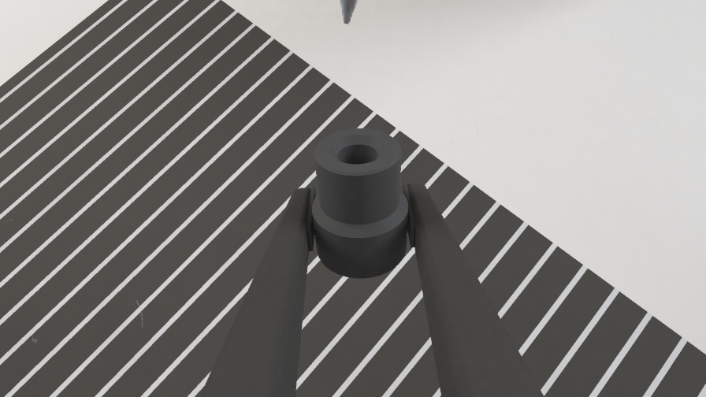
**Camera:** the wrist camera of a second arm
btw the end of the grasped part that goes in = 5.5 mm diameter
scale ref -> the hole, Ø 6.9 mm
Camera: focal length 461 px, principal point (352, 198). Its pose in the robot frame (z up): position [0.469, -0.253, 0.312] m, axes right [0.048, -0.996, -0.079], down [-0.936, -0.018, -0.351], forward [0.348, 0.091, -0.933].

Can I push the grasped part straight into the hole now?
No. Tilt the grasped part's rear end 9 deg to the left and 4 deg toward the viewer, pivoting on its leading end. Move the grasped part 0.8 mm to the right and 5.2 mm toward the viewer. Then push it straight in.

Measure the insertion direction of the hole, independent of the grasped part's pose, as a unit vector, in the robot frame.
[-0.52, 0.00, -0.85]

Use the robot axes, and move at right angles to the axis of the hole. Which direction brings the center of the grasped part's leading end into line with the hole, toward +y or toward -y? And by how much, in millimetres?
1.4 mm -y

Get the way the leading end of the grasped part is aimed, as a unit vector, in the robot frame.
[-0.59, 0.14, -0.79]

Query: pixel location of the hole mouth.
(357, 148)

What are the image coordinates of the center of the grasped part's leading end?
(346, 23)

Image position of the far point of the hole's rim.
(356, 138)

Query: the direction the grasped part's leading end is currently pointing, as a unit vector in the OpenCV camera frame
[-0.11, 0.83, 0.55]

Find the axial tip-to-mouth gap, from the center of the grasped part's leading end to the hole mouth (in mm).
19.1

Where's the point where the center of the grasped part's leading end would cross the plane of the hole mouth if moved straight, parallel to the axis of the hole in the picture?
(351, 133)

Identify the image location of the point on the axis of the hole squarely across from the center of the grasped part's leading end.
(352, 34)
